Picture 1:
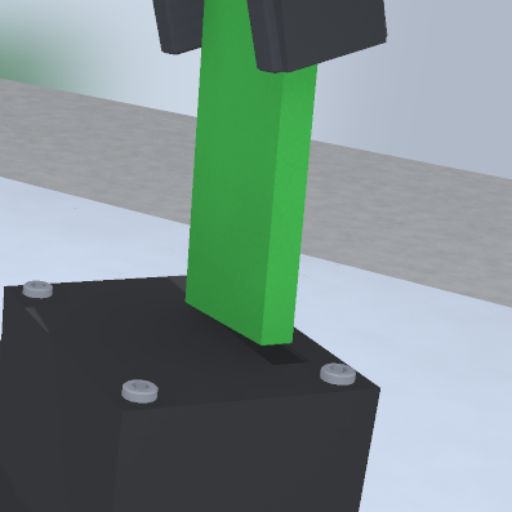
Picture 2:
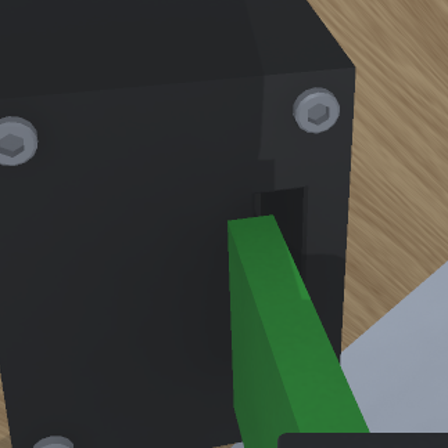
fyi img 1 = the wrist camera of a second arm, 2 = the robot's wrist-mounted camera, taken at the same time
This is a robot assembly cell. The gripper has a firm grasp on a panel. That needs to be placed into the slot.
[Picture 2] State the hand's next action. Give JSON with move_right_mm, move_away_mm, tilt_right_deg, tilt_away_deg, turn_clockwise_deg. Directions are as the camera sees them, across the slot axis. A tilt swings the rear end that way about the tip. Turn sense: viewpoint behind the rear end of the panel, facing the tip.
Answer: {"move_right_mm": 4.9, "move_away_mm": -0.7, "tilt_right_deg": -1, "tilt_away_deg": 5, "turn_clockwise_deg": 0}
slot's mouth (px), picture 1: (250, 331)
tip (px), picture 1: (235, 322)
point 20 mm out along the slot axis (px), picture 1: (263, 233)
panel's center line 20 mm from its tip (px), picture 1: (243, 219)
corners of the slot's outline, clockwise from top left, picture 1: (198, 305), (229, 303), (307, 361), (274, 363)
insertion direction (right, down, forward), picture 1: [-0.04, 0.92, 0.40]
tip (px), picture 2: (252, 313)
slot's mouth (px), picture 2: (278, 285)
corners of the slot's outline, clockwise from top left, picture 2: (255, 195), (304, 189), (299, 364), (255, 372)
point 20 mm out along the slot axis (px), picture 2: (314, 385)
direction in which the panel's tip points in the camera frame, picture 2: [-0.25, -0.32, 0.91]
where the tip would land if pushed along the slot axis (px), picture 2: (248, 300)
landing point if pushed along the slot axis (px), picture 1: (233, 336)

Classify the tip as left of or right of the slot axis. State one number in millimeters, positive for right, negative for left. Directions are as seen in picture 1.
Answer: -3.0
